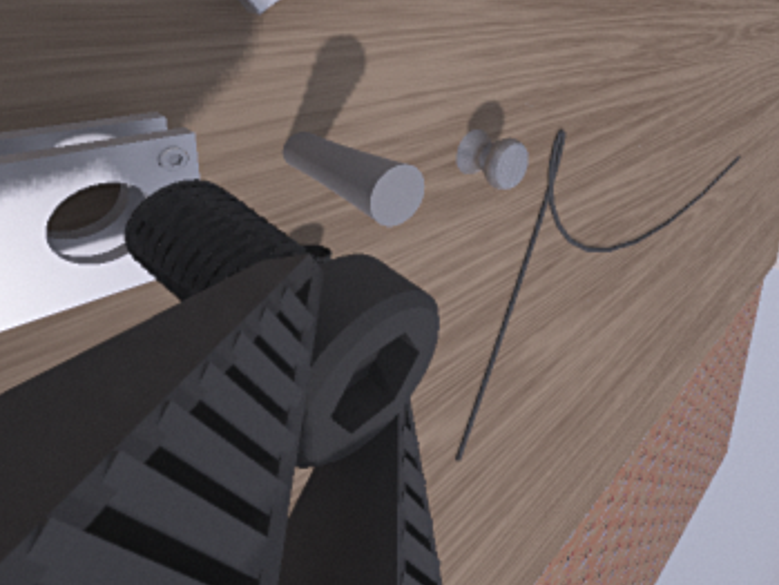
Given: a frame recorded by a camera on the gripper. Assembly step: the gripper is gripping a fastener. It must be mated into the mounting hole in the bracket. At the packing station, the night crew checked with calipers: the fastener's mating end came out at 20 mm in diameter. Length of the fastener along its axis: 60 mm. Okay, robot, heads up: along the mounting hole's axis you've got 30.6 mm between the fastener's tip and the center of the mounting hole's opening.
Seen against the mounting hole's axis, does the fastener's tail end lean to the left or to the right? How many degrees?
right, 3 degrees
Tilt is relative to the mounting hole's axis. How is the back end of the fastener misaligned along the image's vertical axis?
Tilted down
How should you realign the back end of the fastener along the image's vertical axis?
Tilt it up
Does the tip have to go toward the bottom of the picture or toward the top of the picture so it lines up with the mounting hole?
down
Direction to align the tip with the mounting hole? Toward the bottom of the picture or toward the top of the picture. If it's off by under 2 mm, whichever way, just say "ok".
down
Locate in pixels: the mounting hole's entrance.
[104, 223]
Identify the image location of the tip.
[178, 220]
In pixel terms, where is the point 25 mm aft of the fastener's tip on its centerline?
[250, 278]
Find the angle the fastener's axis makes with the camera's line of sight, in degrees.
41 degrees
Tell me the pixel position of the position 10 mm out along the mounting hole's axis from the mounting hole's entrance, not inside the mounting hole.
[121, 238]
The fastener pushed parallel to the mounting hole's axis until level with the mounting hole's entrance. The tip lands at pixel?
[121, 177]
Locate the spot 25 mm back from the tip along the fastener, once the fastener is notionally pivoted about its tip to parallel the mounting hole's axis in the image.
[238, 264]
